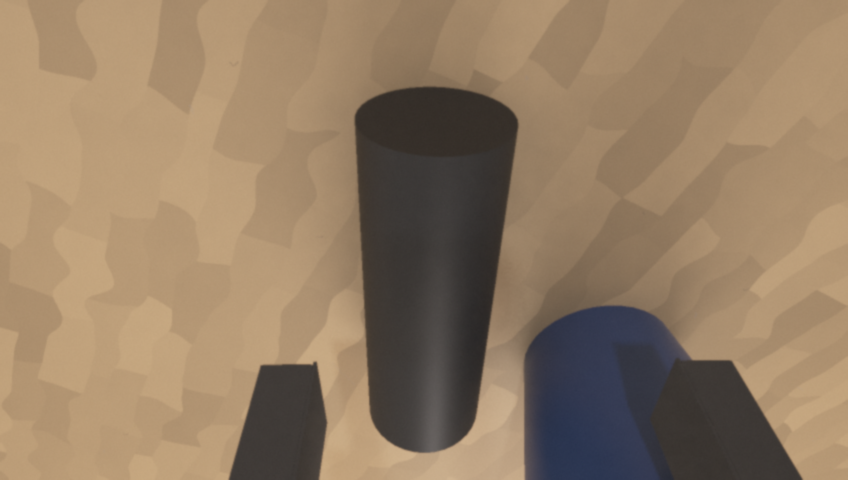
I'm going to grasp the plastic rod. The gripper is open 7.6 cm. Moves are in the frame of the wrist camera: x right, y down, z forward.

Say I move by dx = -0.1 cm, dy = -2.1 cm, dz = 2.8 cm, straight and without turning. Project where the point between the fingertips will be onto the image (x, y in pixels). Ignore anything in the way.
[478, 287]

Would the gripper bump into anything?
No.

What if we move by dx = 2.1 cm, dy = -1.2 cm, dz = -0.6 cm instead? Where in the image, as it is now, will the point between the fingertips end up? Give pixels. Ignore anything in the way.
[598, 341]

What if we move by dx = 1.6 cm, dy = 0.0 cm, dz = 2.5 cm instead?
[541, 366]

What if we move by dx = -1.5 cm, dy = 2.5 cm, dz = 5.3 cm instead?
[426, 423]

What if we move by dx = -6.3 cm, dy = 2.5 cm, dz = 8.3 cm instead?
[296, 396]

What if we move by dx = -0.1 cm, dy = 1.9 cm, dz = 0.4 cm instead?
[488, 467]

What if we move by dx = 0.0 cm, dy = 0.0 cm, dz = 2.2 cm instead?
[483, 368]

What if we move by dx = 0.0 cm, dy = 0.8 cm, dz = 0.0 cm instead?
[493, 426]
